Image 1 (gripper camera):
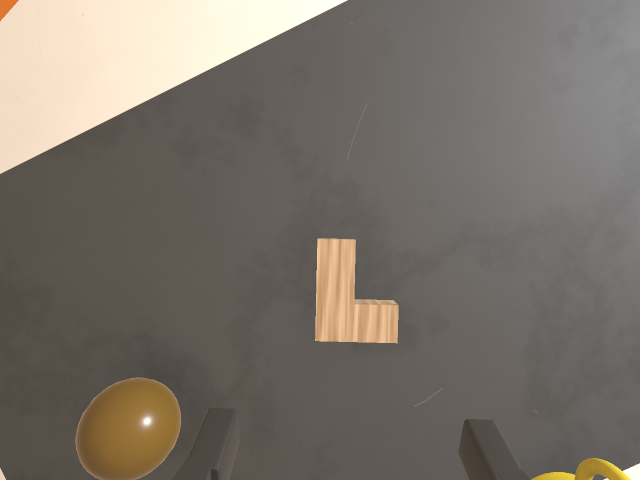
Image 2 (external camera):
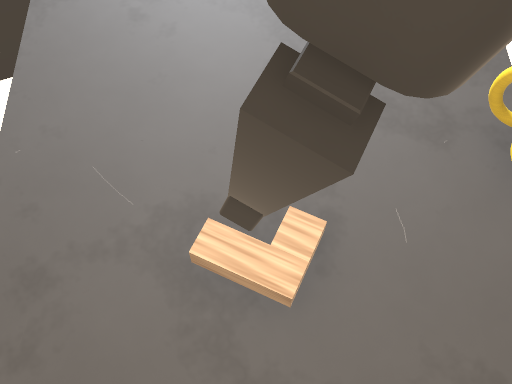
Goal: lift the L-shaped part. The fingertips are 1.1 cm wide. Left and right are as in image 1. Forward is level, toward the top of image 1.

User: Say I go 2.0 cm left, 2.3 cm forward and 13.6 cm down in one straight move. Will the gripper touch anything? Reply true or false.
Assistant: false
